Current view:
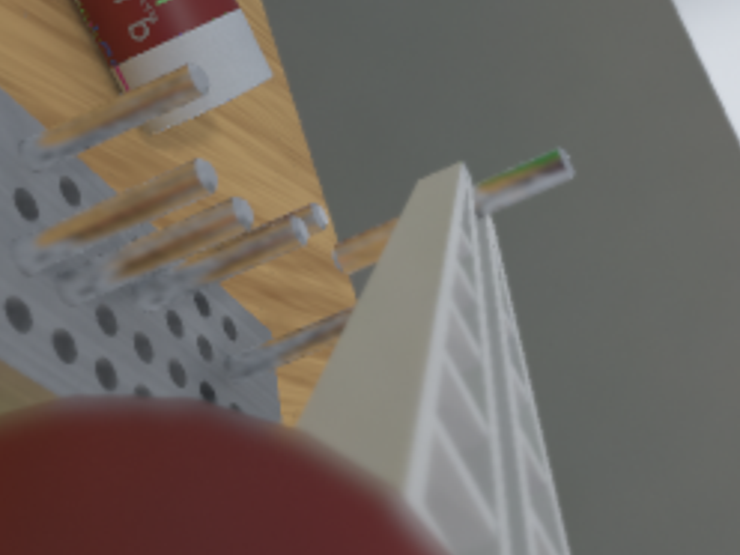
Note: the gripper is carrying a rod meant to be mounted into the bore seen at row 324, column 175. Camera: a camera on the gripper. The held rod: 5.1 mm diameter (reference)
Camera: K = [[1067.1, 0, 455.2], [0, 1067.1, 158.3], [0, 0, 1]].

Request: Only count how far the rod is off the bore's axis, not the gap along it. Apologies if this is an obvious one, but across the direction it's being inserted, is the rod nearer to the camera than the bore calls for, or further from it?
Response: nearer

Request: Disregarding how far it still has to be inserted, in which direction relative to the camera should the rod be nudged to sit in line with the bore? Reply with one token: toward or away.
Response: away

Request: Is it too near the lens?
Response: Yes

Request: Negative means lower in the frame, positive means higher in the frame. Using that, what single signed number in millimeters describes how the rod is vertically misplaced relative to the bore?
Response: -0.9 mm
